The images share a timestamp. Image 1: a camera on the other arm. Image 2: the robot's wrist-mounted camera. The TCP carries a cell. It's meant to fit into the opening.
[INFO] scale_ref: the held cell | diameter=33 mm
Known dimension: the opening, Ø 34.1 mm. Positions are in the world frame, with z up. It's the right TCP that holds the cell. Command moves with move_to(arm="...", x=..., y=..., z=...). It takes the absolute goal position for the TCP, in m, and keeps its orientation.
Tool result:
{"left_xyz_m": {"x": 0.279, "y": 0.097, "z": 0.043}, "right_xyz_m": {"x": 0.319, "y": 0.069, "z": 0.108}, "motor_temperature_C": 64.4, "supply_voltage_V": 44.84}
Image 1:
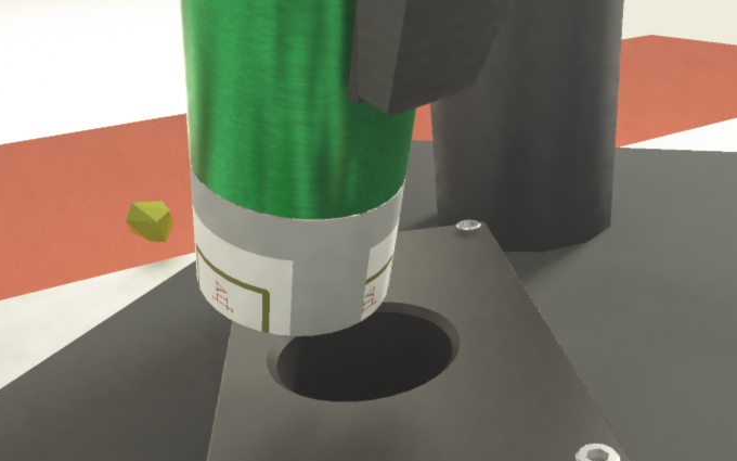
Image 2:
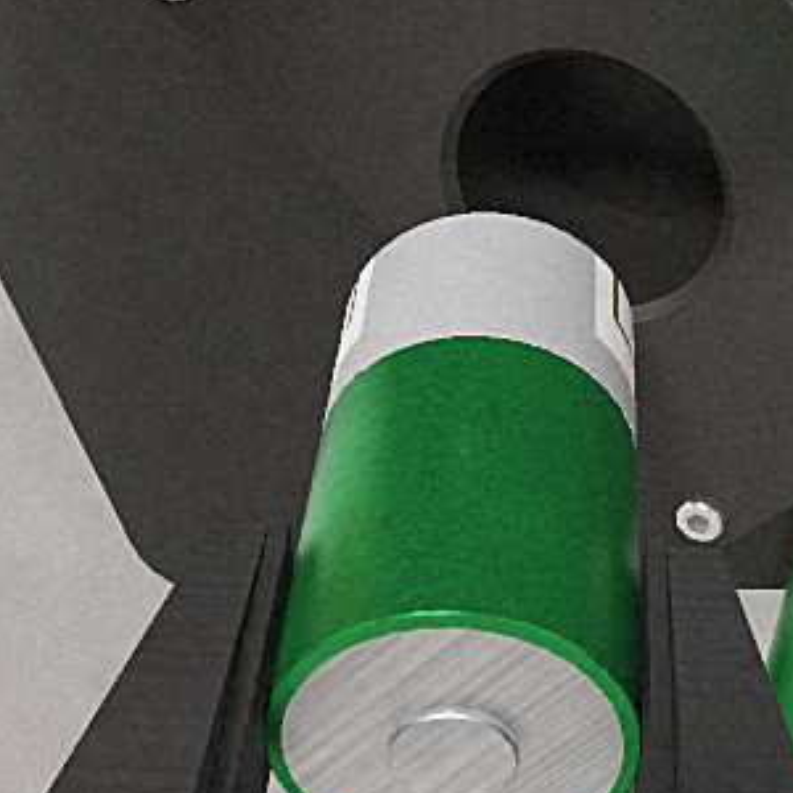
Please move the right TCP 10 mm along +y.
move_to(arm="right", x=0.319, y=0.079, z=0.108)

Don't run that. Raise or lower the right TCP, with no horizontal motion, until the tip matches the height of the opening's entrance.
move_to(arm="right", x=0.319, y=0.069, z=0.090)

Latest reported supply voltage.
44.84 V
